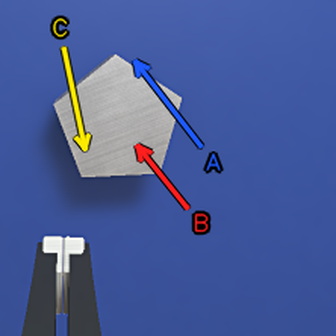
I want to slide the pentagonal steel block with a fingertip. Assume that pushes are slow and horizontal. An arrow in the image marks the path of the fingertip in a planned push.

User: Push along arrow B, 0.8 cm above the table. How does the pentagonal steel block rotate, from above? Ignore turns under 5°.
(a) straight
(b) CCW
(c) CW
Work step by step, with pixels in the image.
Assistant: The push goes from [186, 207] to [138, 146].
In the image, it goes mostly up.
The center of mass is at [115, 118].
The push's line passes through the center of mass.
Pushing up, through the center of mass, slides it with almost no turn.
Answer: a
